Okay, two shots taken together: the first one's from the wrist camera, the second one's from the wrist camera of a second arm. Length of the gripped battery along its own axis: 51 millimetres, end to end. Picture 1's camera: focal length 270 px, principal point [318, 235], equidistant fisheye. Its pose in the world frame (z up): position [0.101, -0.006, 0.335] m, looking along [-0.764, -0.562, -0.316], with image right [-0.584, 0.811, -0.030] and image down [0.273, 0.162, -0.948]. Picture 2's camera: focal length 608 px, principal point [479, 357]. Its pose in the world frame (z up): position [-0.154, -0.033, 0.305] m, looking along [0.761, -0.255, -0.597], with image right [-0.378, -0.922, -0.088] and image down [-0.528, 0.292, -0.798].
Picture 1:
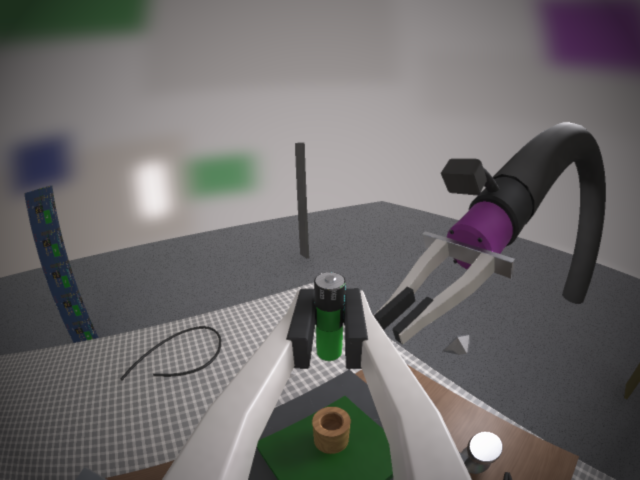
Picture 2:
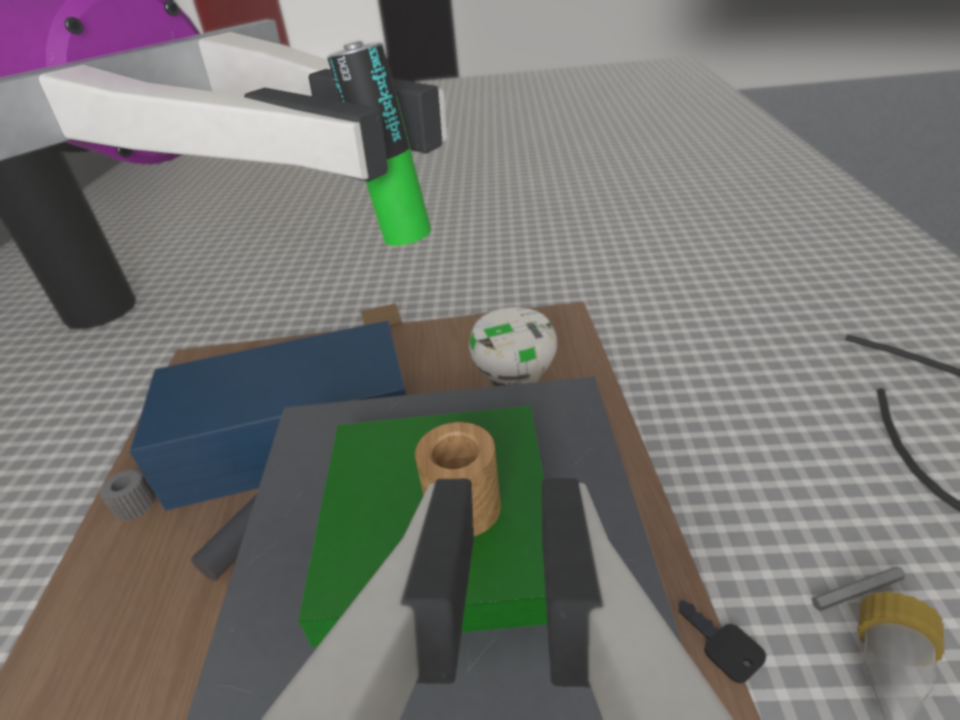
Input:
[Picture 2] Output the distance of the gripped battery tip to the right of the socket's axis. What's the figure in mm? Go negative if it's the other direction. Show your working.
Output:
Tip at [408, 236], socket at [454, 449]
Gap along the axis ≈ 83.6 mm
Pushed straight in, it lands at [443, 441]
Its miss has a component of 9.8 px to the left
Scale that way ≈ 2.71 px/mm
Offset = 9.8 / 2.71 = 3.6 mm
Answer: -3.6

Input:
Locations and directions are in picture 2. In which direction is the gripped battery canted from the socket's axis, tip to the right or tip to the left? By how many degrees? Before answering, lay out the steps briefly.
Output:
Tip at [408, 236]
50 mm back along its center line: [354, 48]
If it were straight, that would be at [375, 46]
The difference has a component of 21.7 px to the left
At about 4.12 px/mm, that's 21.7 / 4.12 = 5.3 mm
Its top leans asin(5.3 / 50) = 6° that way, so its tip points to the right
Answer: Right, 6 degrees

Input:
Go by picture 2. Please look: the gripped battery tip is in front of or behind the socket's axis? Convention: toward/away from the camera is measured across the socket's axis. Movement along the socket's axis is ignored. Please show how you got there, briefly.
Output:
Picture 2: tip at [408, 236], socket at [454, 449]
Picture 1: tip at [329, 351], socket at [331, 421]
Let g be the gap along the axis, d the offset away from picture 2's camera, and s the offset to the right in picture 2
s ≈ -3.6 mm
In picture 2 it looks 62.9 mm out along the axis: 0.71 g + 0.71 d + 0.01 s = 62.9
In picture 1 it looks 39.4 mm out along the axis: 0.53 g - 0.58 d + 0.62 s = 39.4
Solving: g = 83.8 mm, d = 4.8 mm
Answer: Behind

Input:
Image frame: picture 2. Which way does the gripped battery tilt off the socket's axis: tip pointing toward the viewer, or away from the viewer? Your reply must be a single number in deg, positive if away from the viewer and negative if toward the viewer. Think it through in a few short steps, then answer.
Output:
Tip at [408, 236]
50 mm back along its center line: [354, 48]
If it were straight, that would be at [375, 46]
The difference has a component of 2.7 px away from the viewer
At about 0.71 px/mm, that's 2.7 / 0.71 = 3.8 mm
Its top leans asin(3.8 / 50) = 4° that way, so its tip points toward the viewer
Answer: -4
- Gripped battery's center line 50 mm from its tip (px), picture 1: [329, 280]
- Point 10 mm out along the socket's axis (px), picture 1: [331, 414]
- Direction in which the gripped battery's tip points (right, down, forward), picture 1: [0.02, 0.90, 0.44]
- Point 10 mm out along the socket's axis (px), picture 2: [451, 430]
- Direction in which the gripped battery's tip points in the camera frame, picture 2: [0.20, 0.82, 0.54]
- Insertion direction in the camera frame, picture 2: [0.09, 0.80, 0.60]
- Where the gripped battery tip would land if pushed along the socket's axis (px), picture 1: [329, 427]

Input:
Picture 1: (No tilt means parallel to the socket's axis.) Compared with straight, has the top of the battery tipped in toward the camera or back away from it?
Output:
It has tipped 7 degrees in toward the camera.

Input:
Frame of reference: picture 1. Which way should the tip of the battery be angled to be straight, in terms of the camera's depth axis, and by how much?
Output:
Toward the camera, 7°
